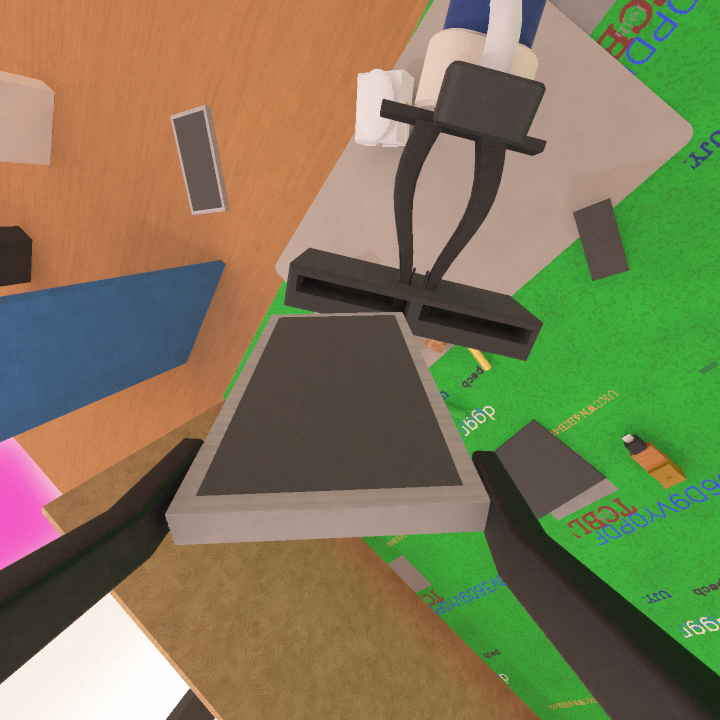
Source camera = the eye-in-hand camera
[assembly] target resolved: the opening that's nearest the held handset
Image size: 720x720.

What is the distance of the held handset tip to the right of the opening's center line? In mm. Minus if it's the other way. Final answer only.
-4.3
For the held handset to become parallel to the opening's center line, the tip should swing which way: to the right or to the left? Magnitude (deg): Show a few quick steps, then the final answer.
Tip at (337, 321)
50 mm back along its center line: (336, 361)
If it were straight, that would be at (324, 360)
The difference has a component of 11.6 px to the right
At about 2.38 px/mm, that's 11.6 / 2.38 = 4.9 mm
Its back end leans asin(4.9 / 50) = 6° that way, so its tip points to the left
Answer: right, 6 degrees
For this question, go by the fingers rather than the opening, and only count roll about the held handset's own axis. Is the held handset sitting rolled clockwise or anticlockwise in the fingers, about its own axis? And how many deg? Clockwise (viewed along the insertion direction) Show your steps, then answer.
Across its tip, its midline runs from (272, 322) to (401, 319)
Square in the fingers, that would run from (272, 321) to (401, 320)
So it's rolled about 1° anticlockwise
Answer: anticlockwise, 1 degree
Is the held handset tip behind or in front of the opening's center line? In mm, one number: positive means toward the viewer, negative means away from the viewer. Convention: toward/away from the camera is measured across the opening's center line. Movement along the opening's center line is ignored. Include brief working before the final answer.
Tip at (337, 321), opening at (352, 296)
Gap along the axis ≈ 31.9 mm
Pushed straight in, it lands at (343, 304)
Its miss has a component of 10.8 px away from the viewer
Scale that way ≈ 1.55 px/mm
Offset = 10.8 / 1.55 = 7.0 mm
Answer: -7.0
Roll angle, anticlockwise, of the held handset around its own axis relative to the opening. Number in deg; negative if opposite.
13
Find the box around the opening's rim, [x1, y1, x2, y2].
[295, 274, 411, 317]
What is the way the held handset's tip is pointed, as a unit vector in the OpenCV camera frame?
[-0.05, -0.41, 0.91]
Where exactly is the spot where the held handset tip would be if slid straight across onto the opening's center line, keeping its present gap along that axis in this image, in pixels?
(348, 311)
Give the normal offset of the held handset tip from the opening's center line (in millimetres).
8.2 mm
